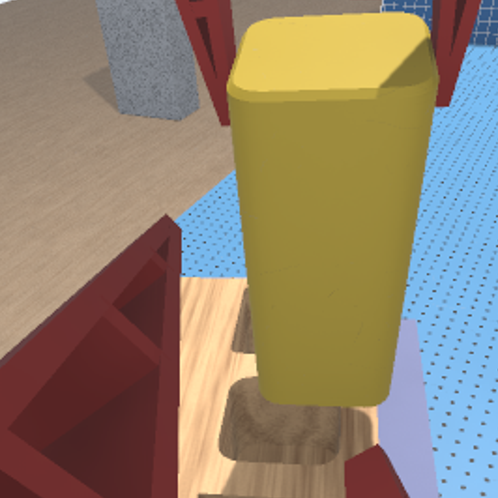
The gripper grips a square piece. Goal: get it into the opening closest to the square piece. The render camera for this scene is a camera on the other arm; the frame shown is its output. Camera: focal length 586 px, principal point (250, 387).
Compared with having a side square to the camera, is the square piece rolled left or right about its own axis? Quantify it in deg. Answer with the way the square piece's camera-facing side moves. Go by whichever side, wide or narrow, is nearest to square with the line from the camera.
left, 1 degree
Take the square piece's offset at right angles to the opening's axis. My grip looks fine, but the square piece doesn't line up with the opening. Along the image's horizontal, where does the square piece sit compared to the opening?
To the right of it.
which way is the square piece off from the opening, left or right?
right
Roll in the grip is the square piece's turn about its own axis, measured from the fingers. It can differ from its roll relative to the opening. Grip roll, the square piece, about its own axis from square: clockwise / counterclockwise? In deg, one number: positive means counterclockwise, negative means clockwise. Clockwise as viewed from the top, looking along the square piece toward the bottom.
0
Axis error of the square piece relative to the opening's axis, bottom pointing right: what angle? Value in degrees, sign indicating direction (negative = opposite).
0
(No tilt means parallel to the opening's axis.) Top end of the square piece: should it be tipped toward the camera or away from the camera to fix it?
away
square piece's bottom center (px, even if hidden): (324, 359)
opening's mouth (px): (281, 417)
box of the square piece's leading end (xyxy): [261, 318, 385, 407]
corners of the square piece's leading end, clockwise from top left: (272, 318), (382, 320), (385, 407), (261, 402)
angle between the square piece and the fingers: 8 degrees
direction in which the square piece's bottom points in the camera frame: [0.08, 0.64, 0.76]
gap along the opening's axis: 24.0 mm
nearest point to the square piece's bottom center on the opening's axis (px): (278, 360)
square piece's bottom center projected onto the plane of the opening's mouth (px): (323, 417)
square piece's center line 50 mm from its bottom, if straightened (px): (328, 194)
